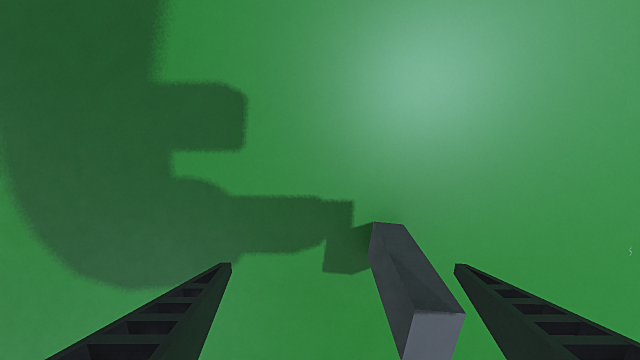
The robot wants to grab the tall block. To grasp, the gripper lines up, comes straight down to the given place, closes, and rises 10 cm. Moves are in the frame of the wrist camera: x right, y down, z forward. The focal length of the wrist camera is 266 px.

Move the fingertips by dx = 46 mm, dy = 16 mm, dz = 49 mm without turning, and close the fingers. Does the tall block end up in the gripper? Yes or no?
Yes

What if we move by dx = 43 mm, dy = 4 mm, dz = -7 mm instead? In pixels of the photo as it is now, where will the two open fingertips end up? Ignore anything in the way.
(354, 286) and (592, 287)

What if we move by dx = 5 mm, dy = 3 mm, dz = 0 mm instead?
(246, 277) and (469, 278)
